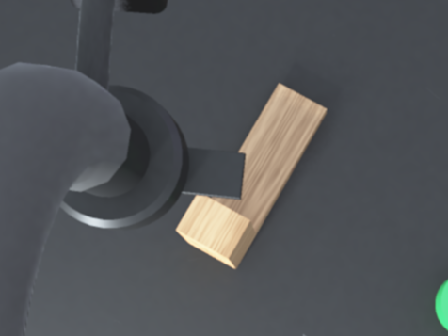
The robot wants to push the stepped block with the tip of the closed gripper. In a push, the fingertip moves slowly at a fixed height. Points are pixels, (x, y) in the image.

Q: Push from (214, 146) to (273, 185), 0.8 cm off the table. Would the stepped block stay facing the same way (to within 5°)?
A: No.
